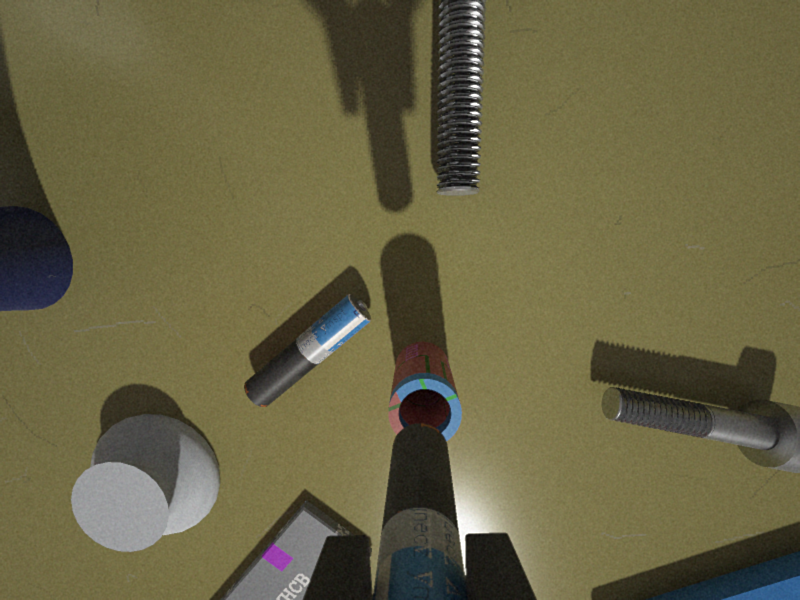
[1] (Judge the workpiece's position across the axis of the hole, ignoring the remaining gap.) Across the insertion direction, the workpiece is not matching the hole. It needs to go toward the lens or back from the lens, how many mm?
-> Back from the lens, 1.4 mm.
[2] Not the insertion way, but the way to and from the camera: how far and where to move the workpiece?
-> 1.4 mm farther from the camera
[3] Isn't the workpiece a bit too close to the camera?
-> Yes
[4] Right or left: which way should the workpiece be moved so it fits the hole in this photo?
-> right
